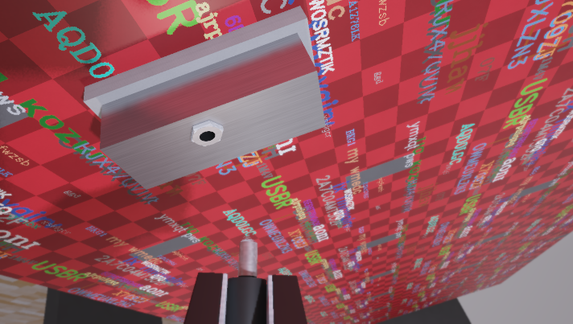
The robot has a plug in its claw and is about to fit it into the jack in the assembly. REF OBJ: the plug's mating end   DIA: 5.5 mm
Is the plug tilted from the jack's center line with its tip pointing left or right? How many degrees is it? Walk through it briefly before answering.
Tip at [248, 240]
20 mm back along its center line: [246, 315]
If it were straight, that would be at [265, 312]
The difference has a component of 19.5 px left
At about 3.75 px/mm, that's 19.5 / 3.75 = 5.2 mm
Its back end leans asin(5.2 / 20) = 15° that way, so its tip points right
Final answer: 15° right
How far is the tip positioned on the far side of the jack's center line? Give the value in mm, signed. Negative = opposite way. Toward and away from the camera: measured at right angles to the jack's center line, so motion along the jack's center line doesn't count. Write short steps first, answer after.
Tip at [248, 240], jack at [207, 136]
Gap along the axis ≈ 42.8 mm
Pushed straight in, it lands at [223, 132]
Its miss has a component of 0.2 px toward the camera
Scale that way ≈ 1.66 px/mm
Offset = 0.2 / 1.66 = 0.1 mm
Final answer: -0.1
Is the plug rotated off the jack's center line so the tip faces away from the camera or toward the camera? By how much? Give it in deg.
7° toward
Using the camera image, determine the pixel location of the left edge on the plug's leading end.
[242, 240]
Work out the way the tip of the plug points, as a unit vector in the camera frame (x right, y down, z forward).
[0.03, -0.85, 0.52]
